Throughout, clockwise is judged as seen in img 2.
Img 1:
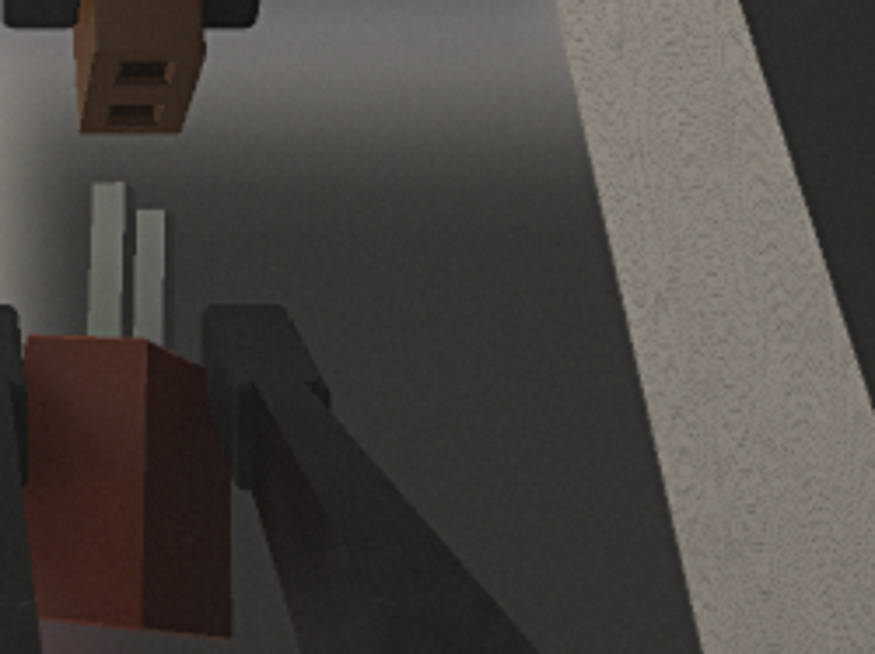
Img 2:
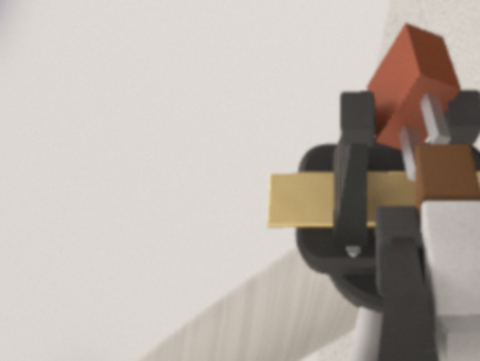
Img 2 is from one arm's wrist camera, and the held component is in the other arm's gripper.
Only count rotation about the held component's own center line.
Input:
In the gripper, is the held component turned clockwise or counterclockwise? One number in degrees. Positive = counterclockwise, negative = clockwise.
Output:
-28
